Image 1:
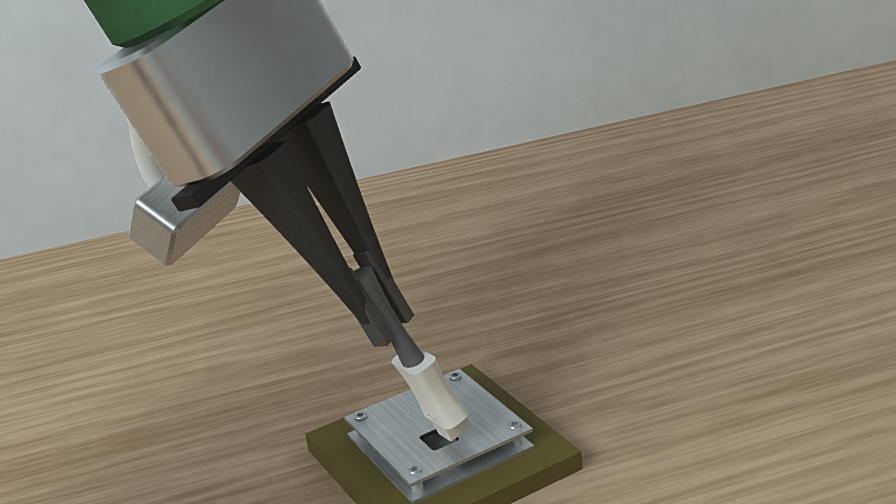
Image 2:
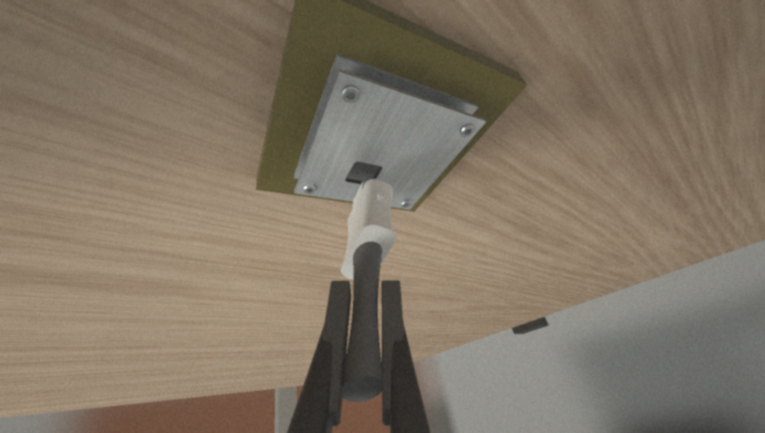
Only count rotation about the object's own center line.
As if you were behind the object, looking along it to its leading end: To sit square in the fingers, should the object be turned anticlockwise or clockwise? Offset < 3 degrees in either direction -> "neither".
anticlockwise

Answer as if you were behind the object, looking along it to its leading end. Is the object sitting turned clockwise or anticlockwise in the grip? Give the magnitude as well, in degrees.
clockwise, 25 degrees

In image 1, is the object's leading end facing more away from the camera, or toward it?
away

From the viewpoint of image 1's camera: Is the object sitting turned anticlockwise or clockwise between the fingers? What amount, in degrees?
clockwise, 25 degrees
